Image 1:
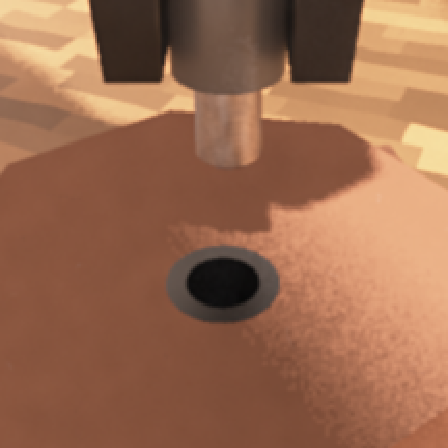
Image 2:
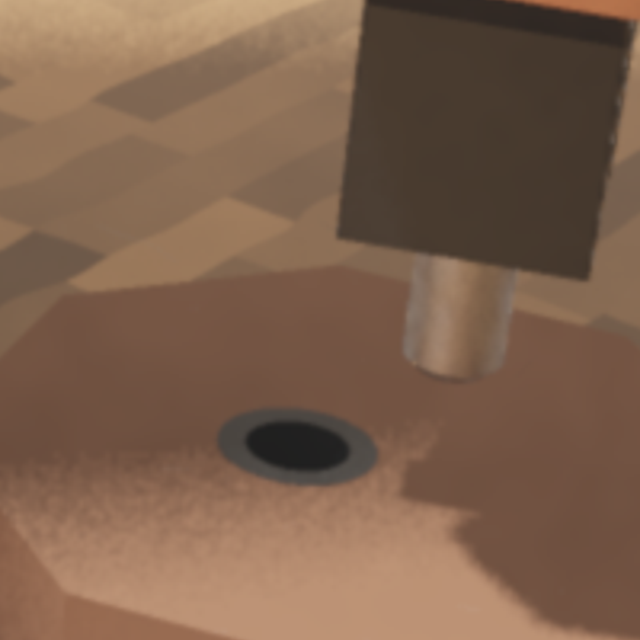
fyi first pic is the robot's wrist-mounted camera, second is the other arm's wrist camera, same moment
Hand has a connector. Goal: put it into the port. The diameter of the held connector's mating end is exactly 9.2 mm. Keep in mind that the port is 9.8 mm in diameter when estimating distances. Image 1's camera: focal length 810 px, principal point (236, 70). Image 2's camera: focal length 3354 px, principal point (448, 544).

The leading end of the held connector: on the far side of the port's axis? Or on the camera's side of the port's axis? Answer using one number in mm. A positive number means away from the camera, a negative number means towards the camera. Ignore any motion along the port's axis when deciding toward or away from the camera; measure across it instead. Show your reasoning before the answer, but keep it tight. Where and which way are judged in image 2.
Image 2: tip at (451, 367), port at (297, 446)
Image 1: tip at (229, 157), port at (223, 282)
Let g be the gap along the axis, d the offset away from image 2's camera, and s the offset to the right in image 2
s ≈ 12.8 mm
In image 2 it looks 8.8 mm out along the axis: 0.88 g + 0.47 d - 0.01 s = 8.8
In image 1 it looks 1.0 mm across the axis (right is positive): -1.0 d - 0.06 s = 1.0
Solving: g = 11.1 mm, d = -1.8 mm
So: -1.8
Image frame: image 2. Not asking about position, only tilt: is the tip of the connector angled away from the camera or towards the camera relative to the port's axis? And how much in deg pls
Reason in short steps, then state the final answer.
Tip at (451, 367)
10 mm back along its center line: (465, 266)
If it were straight, that would be at (465, 266)
The difference has a component of 0.2 px away from the camera
At about 4.75 px/mm, that's 0.2 / 4.75 = 0.0 mm
Its back end leans asin(0.0 / 10) = 0° that way
So: 0°
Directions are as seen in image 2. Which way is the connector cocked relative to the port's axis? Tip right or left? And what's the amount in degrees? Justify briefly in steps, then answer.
Tip at (451, 367)
10 mm back along its center line: (465, 266)
If it were straight, that would be at (465, 266)
The difference has a component of 0.1 px right
At about 11.33 px/mm, that's 0.1 / 11.33 = 0.0 mm
Its back end leans asin(0.0 / 10) = 0° that way
So: 0°
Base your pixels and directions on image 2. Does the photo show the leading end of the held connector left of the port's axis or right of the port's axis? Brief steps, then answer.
Tip at (451, 367), port at (297, 446)
Gap along the axis ≈ 11.0 mm
Pushed straight in, it lands at (435, 474)
Its miss has a component of 140.0 px right
Scale that way ≈ 10.93 px/mm
Offset = 140.0 / 10.93 = 12.8 mm
So: right
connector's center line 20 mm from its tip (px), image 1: (227, 25)
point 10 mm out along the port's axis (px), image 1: (222, 220)
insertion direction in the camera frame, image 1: [0.00, 0.89, 0.45]
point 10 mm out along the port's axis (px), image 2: (309, 349)
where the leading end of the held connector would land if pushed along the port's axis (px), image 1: (229, 221)
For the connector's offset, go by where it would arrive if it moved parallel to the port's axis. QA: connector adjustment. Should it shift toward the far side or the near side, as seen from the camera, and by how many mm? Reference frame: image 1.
Near side, 12.9 mm
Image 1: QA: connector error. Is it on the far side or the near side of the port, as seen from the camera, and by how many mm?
Far side, 12.9 mm
